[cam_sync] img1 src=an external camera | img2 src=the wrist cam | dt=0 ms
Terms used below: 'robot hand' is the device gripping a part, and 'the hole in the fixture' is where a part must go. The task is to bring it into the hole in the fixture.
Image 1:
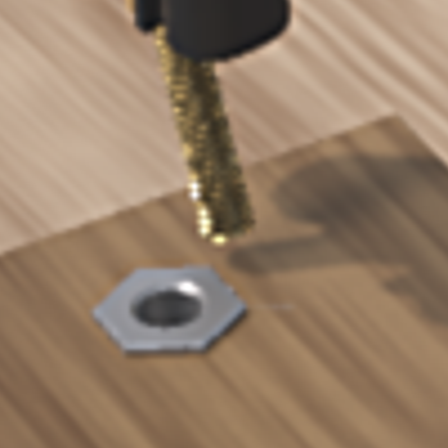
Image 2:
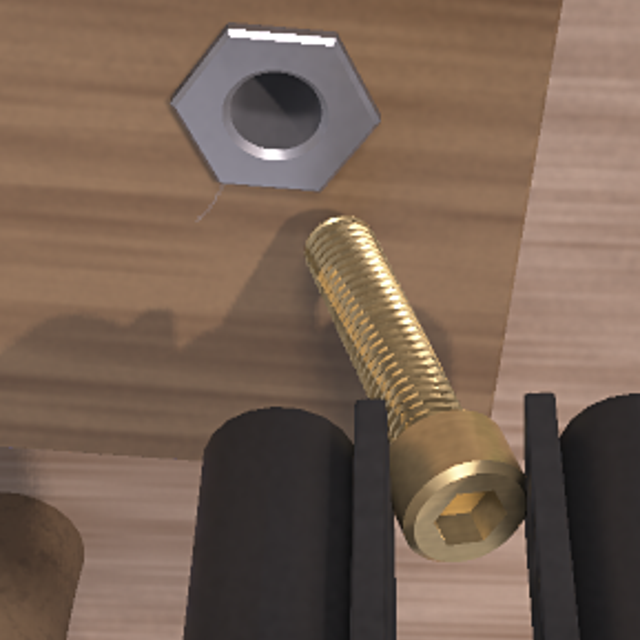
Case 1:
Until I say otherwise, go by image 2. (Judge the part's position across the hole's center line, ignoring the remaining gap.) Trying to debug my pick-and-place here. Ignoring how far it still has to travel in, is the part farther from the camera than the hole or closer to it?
Farther

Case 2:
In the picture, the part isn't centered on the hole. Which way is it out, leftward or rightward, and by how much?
Rightward, 5.6 mm

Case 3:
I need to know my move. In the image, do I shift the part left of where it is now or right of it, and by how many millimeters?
Left of it, 5.6 mm

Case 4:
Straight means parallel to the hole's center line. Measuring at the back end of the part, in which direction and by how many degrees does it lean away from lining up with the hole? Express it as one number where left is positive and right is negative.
-17.2°

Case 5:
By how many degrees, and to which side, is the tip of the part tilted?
17.2° to the left
